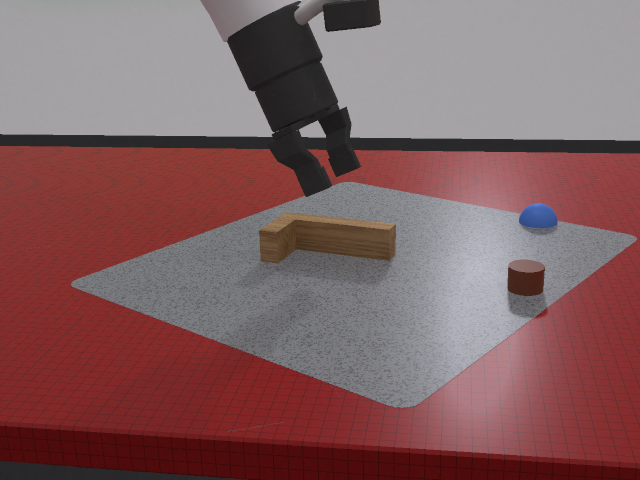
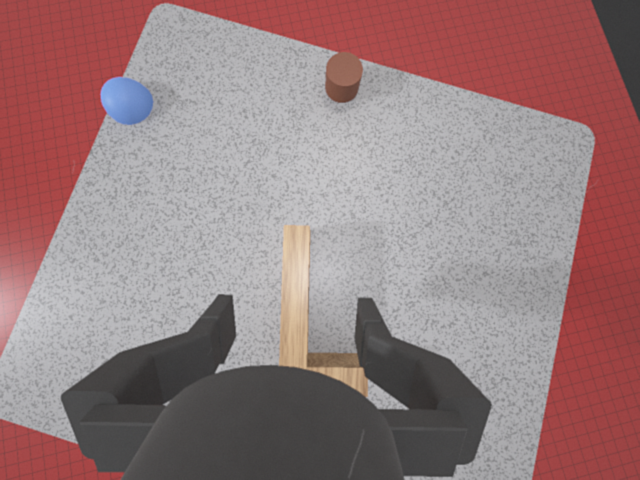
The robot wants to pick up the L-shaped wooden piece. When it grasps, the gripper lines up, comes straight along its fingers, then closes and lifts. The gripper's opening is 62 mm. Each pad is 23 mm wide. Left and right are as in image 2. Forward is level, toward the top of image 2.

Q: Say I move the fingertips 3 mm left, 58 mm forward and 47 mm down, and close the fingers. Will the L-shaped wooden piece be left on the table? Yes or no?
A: No

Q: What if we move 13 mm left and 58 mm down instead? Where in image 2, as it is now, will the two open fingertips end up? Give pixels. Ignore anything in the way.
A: (242, 301) and (326, 303)

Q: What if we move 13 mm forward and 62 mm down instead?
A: (260, 284) and (342, 286)
